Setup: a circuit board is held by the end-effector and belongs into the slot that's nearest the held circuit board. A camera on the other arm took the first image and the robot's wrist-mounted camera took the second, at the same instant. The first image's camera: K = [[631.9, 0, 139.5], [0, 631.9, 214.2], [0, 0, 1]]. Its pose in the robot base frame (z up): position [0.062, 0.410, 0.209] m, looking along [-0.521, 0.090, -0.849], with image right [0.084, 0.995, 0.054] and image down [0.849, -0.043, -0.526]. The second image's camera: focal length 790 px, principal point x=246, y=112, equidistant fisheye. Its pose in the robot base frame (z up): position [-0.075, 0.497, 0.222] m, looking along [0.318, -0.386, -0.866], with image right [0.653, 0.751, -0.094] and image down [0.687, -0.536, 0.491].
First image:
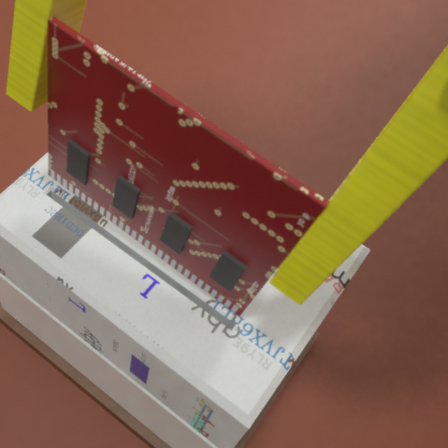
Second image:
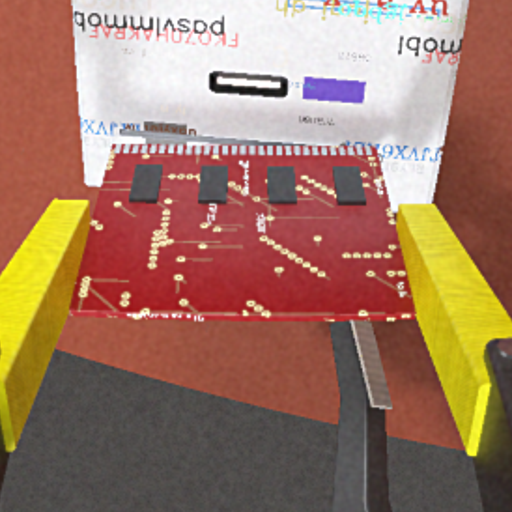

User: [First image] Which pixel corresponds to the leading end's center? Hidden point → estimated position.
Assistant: x=141, y=241

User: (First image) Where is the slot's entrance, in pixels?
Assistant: x=136, y=255

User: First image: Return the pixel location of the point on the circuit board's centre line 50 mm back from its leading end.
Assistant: x=177, y=119

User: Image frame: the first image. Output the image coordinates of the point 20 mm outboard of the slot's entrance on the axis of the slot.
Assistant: x=140, y=213

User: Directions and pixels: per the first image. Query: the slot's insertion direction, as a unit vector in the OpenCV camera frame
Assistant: [-0.05, 0.53, 0.85]

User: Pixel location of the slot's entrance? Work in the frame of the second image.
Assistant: x=245, y=144

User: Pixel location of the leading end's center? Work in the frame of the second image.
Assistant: x=244, y=147

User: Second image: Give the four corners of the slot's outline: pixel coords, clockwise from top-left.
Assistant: x=121, y=130, x=372, y=151, x=371, y=158, x=121, y=137

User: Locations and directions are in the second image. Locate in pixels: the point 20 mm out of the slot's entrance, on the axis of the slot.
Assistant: x=236, y=194

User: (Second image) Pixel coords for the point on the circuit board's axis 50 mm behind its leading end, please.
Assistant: x=242, y=302

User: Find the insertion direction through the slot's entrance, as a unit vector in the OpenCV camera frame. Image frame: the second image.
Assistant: [0.09, -0.49, 0.87]

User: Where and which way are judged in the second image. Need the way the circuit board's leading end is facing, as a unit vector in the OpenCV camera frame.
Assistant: [0.00, -0.50, 0.87]

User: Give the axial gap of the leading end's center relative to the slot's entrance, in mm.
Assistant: 4.5 mm

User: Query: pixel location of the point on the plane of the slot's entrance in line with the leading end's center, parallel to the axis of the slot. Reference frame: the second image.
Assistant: x=246, y=137

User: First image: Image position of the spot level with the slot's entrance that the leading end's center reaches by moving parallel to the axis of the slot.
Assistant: x=140, y=250

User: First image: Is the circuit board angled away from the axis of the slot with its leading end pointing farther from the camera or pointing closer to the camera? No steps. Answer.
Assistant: farther

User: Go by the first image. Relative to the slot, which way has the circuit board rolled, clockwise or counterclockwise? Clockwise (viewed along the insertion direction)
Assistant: counterclockwise

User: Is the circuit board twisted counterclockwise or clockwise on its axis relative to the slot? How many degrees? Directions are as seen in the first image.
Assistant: counterclockwise, 2°

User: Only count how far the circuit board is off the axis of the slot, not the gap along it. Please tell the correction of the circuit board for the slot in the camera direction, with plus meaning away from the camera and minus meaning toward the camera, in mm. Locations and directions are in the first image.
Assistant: -1.6 mm

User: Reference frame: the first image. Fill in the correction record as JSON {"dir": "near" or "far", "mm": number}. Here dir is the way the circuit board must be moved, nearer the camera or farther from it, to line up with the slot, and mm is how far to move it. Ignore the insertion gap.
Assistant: {"dir": "near", "mm": 1.6}

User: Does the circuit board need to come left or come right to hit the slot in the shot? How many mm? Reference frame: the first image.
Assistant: Left, 1.0 mm

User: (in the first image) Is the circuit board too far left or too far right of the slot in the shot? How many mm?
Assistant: Right, 1.0 mm

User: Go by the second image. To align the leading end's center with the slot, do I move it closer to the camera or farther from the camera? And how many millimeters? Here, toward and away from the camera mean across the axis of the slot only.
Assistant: farther, 1.9 mm

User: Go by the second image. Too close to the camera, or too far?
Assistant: Too close.
